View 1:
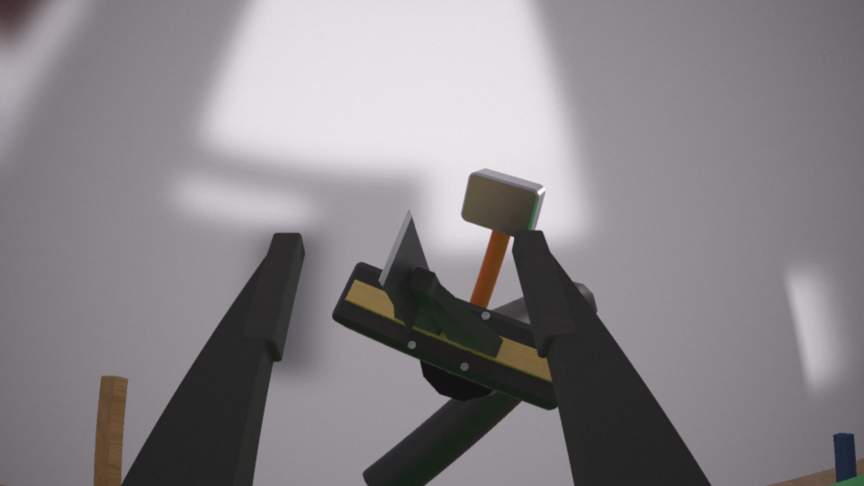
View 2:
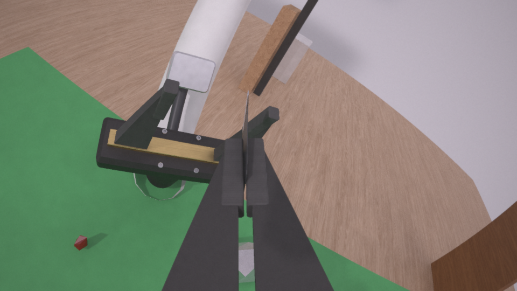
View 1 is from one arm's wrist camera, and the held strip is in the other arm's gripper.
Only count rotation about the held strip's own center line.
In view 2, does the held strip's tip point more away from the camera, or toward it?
Away
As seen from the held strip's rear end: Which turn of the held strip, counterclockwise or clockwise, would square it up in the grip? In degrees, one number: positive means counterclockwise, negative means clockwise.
+6
